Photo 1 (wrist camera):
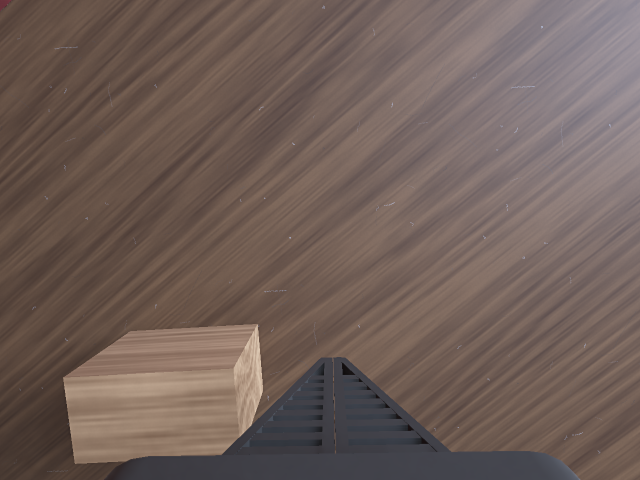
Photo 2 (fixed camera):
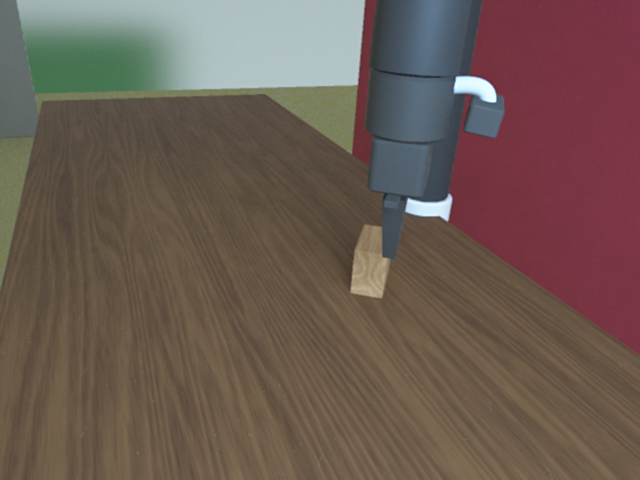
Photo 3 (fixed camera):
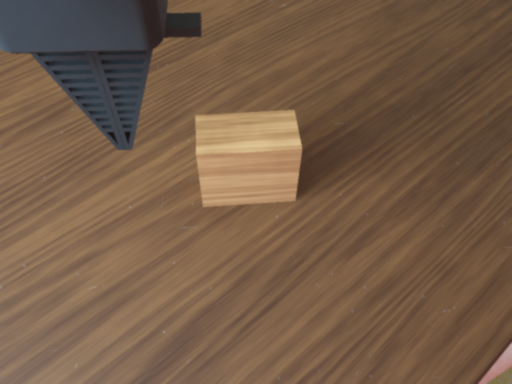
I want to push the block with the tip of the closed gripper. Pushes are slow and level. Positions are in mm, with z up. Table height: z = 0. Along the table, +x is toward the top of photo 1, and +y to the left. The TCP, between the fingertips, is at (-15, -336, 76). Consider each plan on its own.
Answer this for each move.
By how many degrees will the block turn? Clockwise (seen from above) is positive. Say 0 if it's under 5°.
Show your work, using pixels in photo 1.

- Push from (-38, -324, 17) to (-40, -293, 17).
Center of mass: (178, 384)
Path: (307, 367) to (245, 371)
The line of the push goes through the center of mass.
That leaves almost no lever to turn it.
Answer: 0

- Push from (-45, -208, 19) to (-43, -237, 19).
Center of mass: (178, 384)
Path: (73, 381) to (131, 378)
The line of the push goes through the center of mass.
That leaves almost no lever to turn it.
Answer: 0
